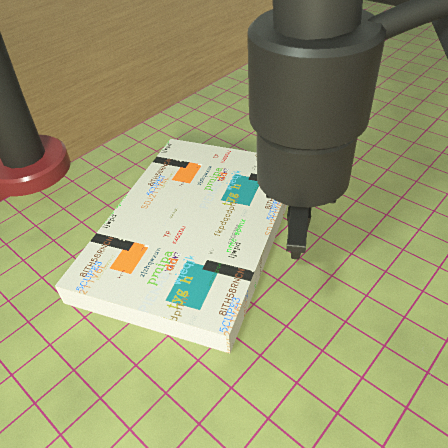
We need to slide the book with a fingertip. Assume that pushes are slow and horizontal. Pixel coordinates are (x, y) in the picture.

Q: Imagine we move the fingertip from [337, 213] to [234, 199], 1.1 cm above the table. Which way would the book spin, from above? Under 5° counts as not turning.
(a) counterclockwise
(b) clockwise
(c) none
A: a
